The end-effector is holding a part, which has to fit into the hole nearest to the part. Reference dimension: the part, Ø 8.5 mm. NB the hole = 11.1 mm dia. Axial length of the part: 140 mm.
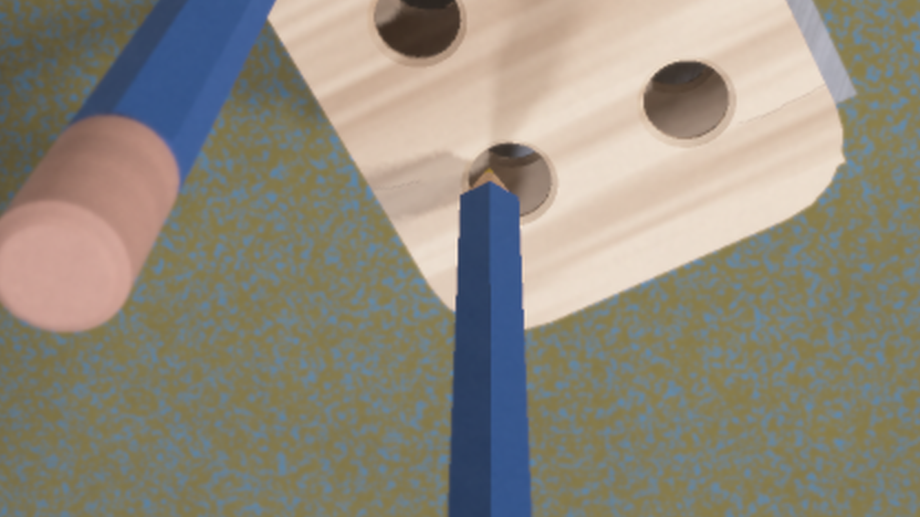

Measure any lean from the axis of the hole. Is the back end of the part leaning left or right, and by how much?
Right, 2°
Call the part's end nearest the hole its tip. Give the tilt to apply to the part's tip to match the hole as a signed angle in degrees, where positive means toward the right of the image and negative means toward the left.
+2°
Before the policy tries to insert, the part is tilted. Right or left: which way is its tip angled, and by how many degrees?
Left, 2 degrees
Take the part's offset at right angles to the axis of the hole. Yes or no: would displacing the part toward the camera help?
No
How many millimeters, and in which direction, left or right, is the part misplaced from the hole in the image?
3 mm, left
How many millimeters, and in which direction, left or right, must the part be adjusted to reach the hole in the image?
3 mm, right
